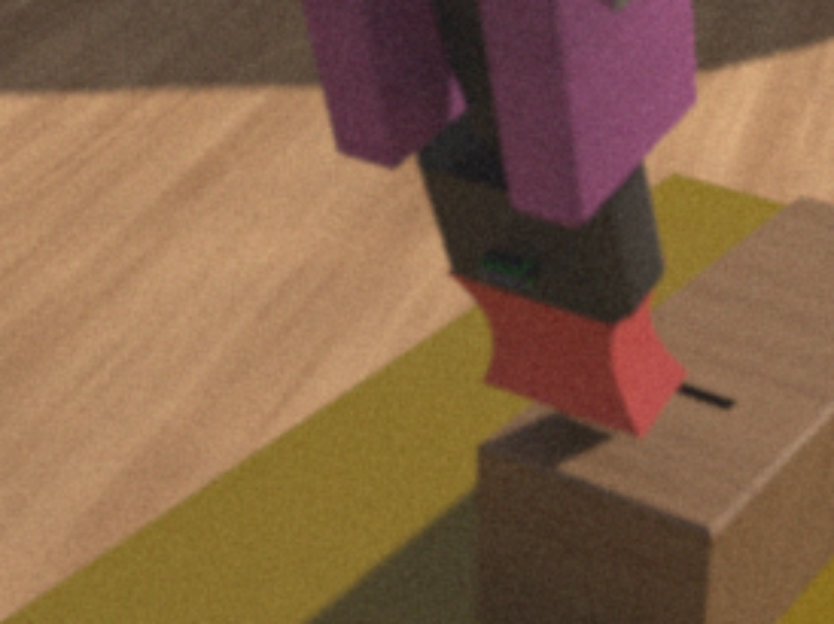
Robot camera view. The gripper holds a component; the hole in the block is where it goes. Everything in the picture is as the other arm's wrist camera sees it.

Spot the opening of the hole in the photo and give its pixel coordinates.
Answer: (696, 393)
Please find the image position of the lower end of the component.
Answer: (593, 416)
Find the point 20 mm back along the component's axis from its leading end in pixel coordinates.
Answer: (553, 260)
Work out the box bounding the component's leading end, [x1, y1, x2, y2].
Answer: [558, 401, 629, 433]
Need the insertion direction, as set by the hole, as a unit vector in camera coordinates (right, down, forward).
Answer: [-0.04, 0.87, 0.50]
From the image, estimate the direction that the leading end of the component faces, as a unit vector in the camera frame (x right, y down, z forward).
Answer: [0.16, 0.68, 0.71]
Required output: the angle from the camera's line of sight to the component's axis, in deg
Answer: 42°
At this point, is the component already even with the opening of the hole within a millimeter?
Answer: Yes
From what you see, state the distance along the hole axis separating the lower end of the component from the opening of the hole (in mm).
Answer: 0.4 mm
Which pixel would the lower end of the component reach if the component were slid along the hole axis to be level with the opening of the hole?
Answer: (593, 420)
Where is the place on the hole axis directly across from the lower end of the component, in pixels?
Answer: (696, 389)
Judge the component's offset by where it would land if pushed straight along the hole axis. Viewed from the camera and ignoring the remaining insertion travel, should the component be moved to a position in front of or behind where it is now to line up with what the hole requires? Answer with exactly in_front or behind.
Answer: behind
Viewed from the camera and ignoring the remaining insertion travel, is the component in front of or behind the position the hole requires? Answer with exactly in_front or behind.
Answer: in_front
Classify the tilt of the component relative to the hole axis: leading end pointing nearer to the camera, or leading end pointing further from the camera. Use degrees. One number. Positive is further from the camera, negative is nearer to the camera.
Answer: 17
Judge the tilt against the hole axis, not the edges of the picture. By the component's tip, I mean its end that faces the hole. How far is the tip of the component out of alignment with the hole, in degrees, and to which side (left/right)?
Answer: 10 degrees, right
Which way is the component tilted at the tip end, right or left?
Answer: Right
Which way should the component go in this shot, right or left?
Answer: It should go right.
